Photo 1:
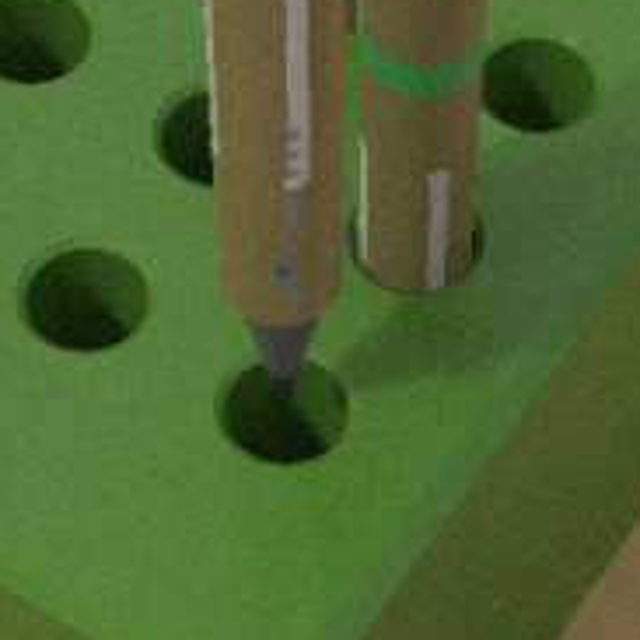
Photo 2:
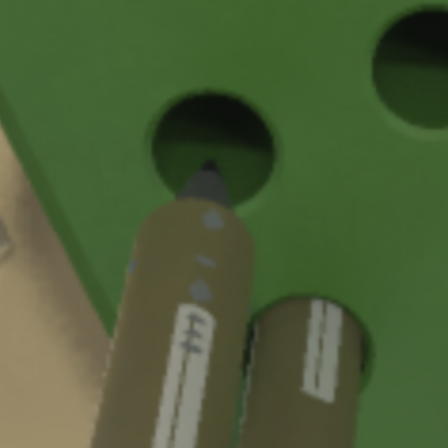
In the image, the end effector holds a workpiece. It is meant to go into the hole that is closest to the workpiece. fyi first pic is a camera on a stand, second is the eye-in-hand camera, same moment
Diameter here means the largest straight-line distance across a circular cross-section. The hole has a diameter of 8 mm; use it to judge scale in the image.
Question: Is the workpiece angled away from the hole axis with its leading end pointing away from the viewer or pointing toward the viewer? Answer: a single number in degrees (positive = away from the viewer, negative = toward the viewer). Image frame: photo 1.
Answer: 0

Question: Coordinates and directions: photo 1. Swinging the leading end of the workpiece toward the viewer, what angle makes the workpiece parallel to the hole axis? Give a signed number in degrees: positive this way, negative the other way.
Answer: 0

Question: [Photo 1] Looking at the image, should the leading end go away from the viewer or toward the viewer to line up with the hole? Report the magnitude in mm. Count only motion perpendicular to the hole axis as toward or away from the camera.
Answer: 0.0 mm
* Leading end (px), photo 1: [284, 391]
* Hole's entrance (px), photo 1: [286, 405]
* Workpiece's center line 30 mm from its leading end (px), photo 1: [277, 103]
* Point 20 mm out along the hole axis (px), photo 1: [281, 226]
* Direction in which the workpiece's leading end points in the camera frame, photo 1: [-0.05, 0.51, 0.86]
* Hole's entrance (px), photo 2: [212, 155]
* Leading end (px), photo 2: [211, 164]
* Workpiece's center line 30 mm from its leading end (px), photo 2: [170, 386]
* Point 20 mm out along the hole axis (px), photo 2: [186, 292]
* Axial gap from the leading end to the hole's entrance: 1.7 mm
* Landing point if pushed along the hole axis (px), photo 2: [213, 153]
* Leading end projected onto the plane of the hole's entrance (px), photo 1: [284, 406]
